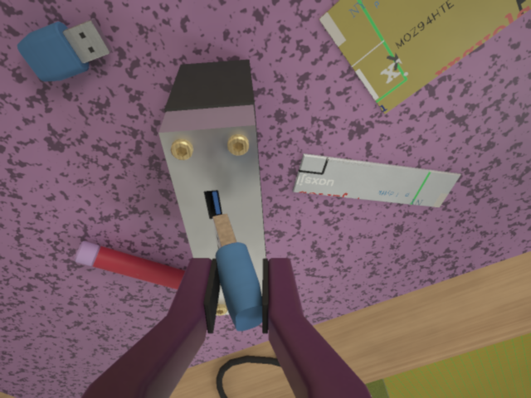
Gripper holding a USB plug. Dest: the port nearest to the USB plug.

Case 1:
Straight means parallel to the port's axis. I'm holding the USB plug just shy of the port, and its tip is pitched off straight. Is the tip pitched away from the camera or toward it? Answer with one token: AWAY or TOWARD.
TOWARD
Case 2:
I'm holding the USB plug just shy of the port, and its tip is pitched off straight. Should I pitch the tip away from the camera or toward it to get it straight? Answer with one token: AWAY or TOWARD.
AWAY
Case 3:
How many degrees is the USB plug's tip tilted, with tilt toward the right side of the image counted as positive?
-16°
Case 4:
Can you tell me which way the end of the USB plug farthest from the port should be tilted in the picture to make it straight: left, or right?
Left
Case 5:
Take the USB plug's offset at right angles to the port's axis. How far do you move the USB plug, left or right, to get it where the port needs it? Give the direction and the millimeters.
2.6 mm left
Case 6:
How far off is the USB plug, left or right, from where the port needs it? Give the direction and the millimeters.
2.6 mm right
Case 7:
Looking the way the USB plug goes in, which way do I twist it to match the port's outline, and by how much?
Counterclockwise, 4°
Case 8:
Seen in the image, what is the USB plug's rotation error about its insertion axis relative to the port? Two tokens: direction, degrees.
clockwise 4
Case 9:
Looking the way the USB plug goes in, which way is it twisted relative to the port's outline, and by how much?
Clockwise, 4°
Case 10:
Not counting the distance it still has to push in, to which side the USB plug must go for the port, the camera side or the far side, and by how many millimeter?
To the far side, 1.6 mm.
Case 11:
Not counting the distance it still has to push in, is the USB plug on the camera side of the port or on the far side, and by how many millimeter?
On the camera side, 1.6 mm.
